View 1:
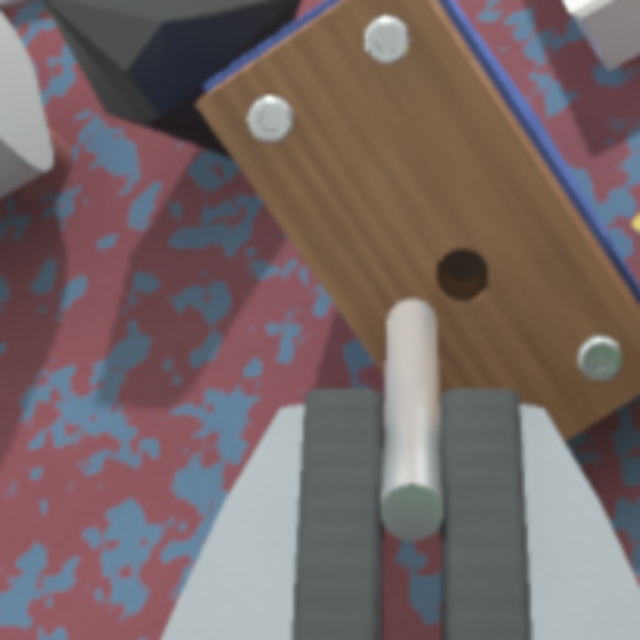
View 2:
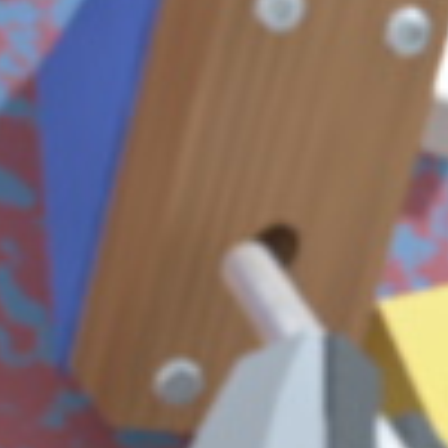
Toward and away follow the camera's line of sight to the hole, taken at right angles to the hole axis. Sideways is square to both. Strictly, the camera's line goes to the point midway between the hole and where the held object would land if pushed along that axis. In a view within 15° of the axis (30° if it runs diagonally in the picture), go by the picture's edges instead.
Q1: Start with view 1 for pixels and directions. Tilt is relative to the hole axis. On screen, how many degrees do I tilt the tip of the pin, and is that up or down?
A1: 7°, down
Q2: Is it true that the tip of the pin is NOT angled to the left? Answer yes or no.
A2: no
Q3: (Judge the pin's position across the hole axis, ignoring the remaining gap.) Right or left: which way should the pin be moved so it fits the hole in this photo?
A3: right
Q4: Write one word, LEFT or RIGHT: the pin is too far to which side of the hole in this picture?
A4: LEFT
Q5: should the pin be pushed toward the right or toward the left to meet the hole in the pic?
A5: toward the right
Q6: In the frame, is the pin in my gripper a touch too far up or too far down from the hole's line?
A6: down
